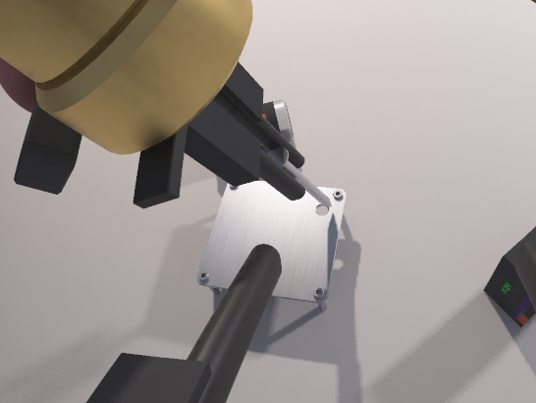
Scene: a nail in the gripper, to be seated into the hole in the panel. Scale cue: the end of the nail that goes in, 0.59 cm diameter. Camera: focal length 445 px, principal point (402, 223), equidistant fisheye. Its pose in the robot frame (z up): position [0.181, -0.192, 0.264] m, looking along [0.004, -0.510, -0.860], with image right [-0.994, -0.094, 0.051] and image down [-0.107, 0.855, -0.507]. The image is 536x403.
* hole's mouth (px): (322, 209)
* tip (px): (331, 206)
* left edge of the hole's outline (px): (316, 210)
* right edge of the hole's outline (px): (328, 208)
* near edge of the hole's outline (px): (323, 214)
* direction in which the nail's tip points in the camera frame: [0.26, 0.31, 0.91]
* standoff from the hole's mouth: 3 mm
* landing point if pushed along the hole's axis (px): (331, 208)
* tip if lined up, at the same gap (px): (321, 207)

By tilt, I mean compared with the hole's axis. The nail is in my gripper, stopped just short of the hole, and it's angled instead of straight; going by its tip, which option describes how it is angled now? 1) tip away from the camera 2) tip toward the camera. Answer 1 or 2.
1

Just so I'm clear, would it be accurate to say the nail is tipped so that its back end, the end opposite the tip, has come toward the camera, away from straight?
Yes

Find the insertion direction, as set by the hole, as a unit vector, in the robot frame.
[0.00, 0.00, -1.00]

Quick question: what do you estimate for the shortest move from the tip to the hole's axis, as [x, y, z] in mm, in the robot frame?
[6.0, 1.3, 0.0]

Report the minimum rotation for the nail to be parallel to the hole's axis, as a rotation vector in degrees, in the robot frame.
[13, -17, 0]

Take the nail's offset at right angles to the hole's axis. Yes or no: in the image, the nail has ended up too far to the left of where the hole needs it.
No

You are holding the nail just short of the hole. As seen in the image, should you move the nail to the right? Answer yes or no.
No

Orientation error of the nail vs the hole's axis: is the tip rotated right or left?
right
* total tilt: 21°
